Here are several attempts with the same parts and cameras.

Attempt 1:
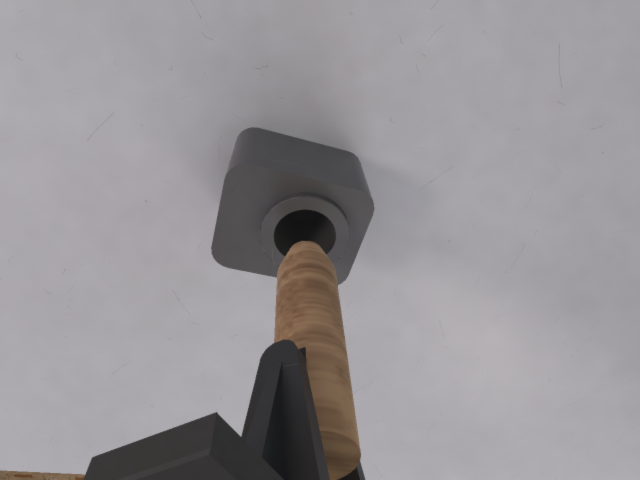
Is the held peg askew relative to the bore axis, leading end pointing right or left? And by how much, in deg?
0°
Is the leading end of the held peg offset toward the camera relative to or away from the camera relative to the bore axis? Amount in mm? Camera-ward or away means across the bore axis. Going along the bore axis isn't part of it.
0.0 mm
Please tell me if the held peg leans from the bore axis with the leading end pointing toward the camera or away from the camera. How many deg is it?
0°
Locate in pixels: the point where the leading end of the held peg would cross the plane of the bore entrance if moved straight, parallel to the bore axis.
[304, 237]
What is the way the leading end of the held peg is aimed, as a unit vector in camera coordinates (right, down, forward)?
[-0.05, -0.54, 0.84]
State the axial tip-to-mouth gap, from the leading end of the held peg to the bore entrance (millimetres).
13.6 mm

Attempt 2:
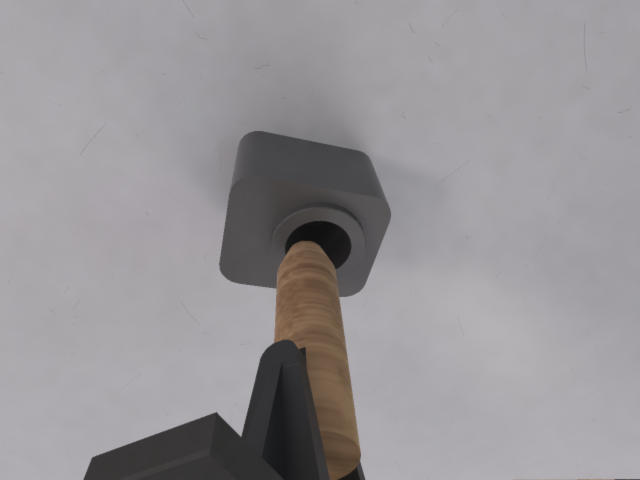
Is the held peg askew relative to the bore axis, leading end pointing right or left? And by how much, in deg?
Right, 1°
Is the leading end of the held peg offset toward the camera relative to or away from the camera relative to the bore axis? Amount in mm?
Away, 1.9 mm
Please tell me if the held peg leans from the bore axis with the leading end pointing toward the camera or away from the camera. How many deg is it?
Away, 3°
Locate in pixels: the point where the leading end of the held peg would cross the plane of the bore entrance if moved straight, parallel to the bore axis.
[305, 254]
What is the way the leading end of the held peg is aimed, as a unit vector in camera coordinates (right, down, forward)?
[-0.05, -0.54, 0.84]
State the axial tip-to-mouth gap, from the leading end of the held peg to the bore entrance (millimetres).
1.0 mm
